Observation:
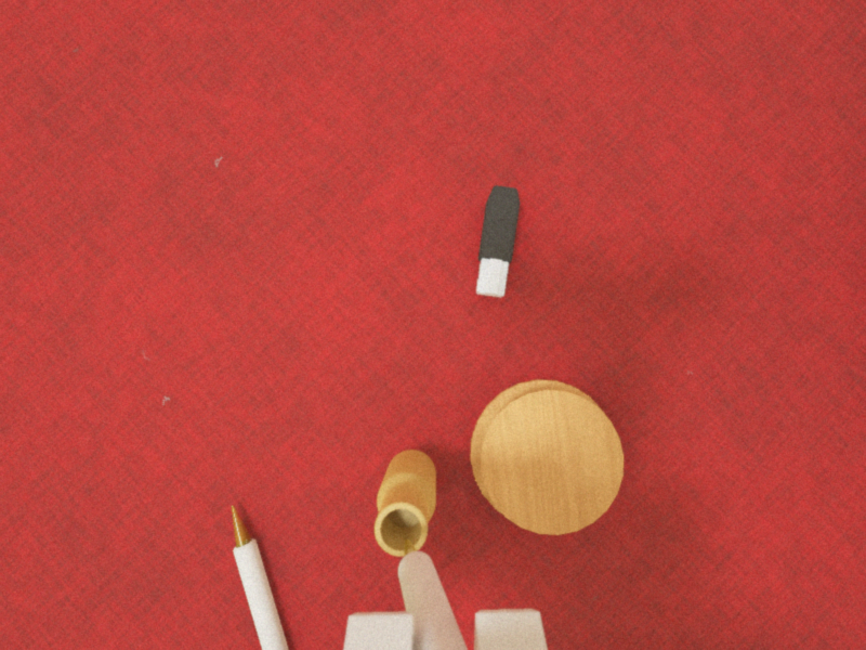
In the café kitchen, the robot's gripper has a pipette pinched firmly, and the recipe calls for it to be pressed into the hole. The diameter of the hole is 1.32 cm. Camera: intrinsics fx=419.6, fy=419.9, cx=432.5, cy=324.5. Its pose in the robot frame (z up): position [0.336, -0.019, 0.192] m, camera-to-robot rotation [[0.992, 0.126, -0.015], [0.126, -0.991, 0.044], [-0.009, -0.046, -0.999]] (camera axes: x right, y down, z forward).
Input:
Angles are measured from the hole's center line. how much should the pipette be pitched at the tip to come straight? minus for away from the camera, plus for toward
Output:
+4°
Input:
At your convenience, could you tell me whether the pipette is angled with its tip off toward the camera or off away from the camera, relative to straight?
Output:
Away
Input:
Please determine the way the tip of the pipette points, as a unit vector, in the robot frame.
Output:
[-0.19, -0.07, -0.98]
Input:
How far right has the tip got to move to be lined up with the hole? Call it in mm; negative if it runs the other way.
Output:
-3
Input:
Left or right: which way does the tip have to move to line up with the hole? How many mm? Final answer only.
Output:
Left, 3 mm
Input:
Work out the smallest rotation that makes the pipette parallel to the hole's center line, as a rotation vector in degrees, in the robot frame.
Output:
[4, -11, 0]
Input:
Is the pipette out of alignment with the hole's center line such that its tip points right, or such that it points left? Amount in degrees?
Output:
Left, 11°
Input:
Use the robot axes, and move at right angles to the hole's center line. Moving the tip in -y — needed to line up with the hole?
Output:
No
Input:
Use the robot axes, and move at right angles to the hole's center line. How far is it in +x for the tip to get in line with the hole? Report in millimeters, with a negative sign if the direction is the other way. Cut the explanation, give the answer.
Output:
-2
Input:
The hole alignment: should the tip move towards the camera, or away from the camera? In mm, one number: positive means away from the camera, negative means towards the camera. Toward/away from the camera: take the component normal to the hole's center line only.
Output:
-1
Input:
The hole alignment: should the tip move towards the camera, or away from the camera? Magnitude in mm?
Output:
Towards, 1 mm
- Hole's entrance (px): (400, 529)
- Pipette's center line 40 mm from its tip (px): (431, 621)
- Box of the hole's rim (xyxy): [380, 508, 421, 551]
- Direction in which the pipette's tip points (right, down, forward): [-0.19, 0.09, 0.98]
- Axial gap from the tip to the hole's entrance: 6 mm
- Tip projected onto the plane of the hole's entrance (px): (408, 533)
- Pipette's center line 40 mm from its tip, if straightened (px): (393, 631)
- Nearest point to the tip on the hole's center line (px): (399, 537)
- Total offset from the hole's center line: 3 mm
